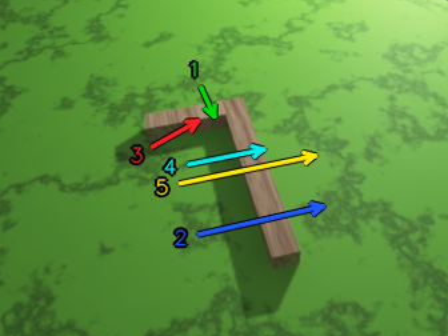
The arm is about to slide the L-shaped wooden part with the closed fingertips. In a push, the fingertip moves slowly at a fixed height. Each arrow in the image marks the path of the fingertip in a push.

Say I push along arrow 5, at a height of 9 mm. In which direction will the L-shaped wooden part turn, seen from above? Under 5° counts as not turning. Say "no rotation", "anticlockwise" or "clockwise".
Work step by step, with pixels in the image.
The push goes from (180, 183) to (315, 155).
In the image, it goes mostly right.
The center of mass is at (232, 154).
The push's line passes below the center of mass.
Pushing right, below the center of mass, turns it counterclockwise.
Answer: anticlockwise
